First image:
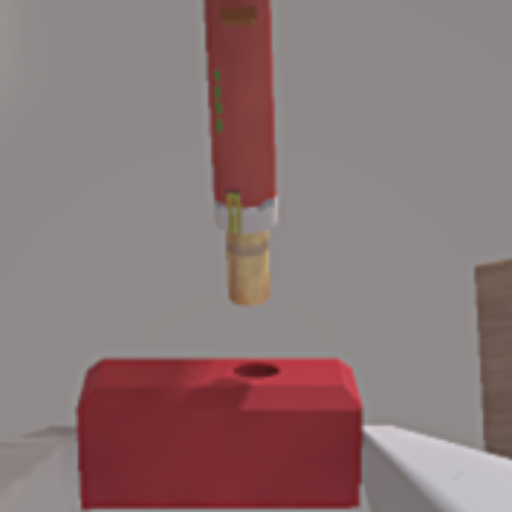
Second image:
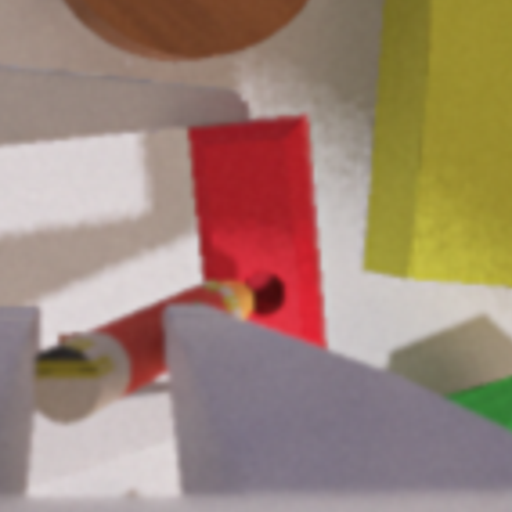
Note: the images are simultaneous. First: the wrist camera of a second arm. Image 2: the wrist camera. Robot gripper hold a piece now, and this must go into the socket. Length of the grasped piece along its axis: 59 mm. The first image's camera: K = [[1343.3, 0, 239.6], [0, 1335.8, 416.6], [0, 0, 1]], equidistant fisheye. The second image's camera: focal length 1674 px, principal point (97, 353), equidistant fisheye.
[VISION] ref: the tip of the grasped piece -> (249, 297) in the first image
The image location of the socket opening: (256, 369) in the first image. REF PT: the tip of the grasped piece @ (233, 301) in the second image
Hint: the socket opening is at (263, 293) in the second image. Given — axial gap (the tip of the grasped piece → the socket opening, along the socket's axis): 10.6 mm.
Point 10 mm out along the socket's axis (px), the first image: (256, 295)
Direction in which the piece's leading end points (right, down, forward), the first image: [0.04, 0.86, 0.51]
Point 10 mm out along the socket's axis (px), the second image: (256, 306)
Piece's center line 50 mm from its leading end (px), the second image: (97, 368)
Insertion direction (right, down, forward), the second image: [0.18, -0.20, 0.96]
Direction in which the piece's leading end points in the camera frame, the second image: [0.35, -0.16, 0.92]
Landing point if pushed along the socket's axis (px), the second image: (242, 288)
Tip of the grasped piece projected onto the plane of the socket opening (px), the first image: (249, 377)
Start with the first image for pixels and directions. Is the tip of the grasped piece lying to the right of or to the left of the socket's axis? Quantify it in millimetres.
Left, 1 mm
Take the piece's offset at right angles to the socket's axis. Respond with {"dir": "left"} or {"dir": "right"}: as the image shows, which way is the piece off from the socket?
{"dir": "left"}
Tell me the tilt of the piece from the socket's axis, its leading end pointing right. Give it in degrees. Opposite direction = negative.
2
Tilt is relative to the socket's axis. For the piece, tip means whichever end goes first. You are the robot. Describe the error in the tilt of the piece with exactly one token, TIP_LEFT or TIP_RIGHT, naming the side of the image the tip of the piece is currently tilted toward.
TIP_RIGHT
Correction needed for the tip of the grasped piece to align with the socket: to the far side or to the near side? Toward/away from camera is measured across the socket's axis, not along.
Far side
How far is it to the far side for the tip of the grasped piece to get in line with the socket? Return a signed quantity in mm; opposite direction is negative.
3
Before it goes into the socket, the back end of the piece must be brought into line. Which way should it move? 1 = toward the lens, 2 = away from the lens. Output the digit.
2
